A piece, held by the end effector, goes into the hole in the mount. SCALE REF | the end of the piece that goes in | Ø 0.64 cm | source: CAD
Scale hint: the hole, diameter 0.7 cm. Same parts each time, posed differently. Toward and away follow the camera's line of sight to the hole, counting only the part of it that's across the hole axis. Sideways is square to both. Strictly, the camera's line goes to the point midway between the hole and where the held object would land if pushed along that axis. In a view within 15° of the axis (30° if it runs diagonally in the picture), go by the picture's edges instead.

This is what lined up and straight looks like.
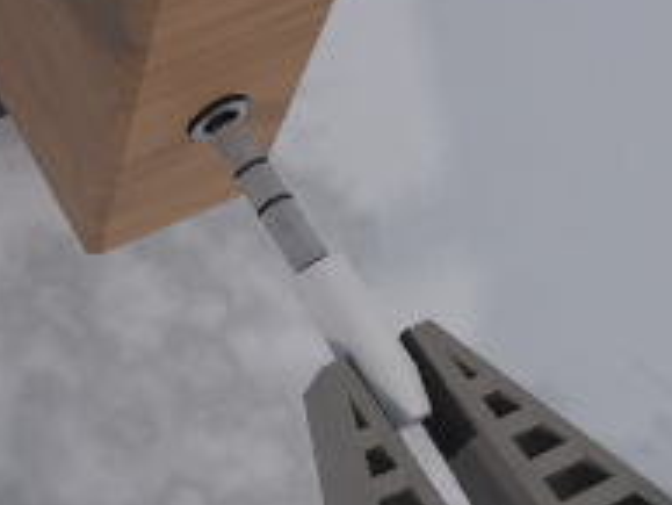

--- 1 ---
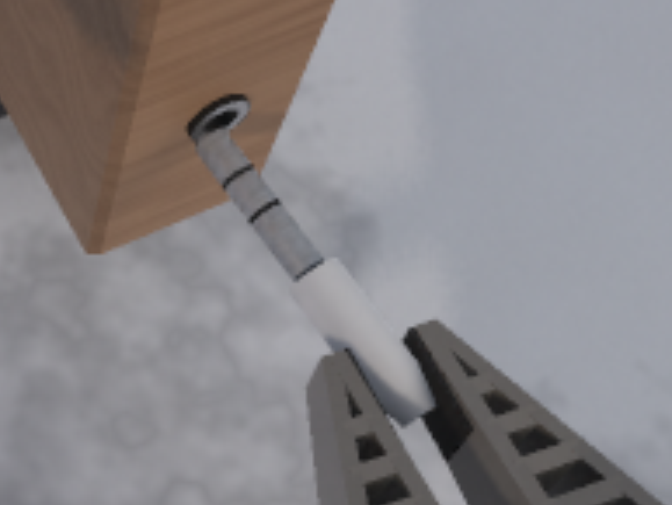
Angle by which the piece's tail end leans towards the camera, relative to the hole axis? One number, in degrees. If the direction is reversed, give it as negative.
-7
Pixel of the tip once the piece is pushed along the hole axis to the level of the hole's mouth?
(204, 133)

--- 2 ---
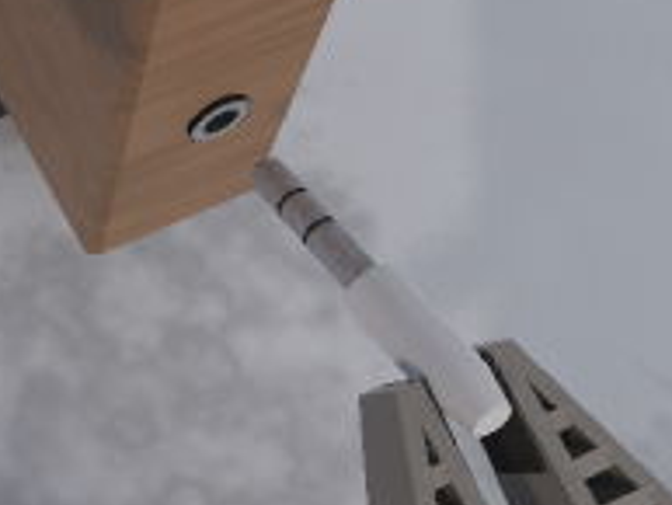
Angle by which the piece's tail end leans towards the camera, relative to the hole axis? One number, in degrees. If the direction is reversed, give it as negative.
16
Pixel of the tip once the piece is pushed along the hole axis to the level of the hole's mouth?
(229, 117)
